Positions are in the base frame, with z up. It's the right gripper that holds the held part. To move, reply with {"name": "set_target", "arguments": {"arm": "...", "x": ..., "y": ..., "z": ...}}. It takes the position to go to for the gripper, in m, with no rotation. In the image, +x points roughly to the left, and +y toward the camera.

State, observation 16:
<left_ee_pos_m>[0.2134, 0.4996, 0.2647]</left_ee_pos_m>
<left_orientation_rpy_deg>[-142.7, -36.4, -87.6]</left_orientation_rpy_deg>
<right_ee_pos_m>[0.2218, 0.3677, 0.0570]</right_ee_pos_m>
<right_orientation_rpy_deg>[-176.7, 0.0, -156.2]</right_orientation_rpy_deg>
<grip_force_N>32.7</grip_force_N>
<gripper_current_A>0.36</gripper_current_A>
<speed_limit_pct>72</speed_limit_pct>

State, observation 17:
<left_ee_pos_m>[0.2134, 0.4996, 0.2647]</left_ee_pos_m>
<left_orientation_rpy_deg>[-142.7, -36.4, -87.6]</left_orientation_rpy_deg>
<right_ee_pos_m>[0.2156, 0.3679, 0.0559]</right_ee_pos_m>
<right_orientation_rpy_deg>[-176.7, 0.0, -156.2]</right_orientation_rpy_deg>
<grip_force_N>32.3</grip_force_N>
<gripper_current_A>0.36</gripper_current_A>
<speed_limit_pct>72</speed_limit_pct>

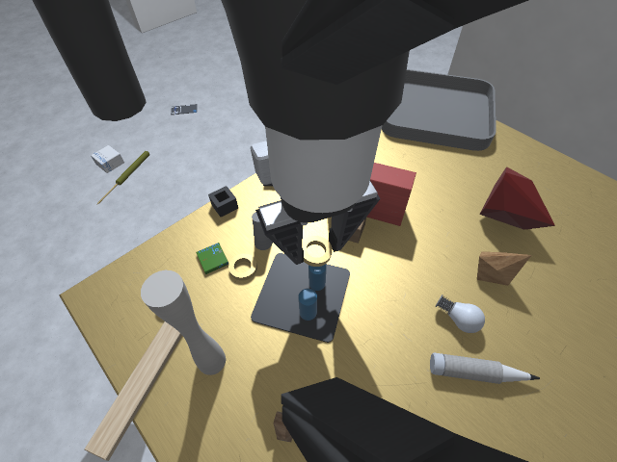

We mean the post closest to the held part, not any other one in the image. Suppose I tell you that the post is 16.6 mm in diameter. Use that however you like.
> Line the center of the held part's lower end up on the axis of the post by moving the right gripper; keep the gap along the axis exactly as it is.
{"name": "set_target", "arguments": {"arm": "right", "x": 0.2135, "y": 0.3719, "z": 0.0559}}
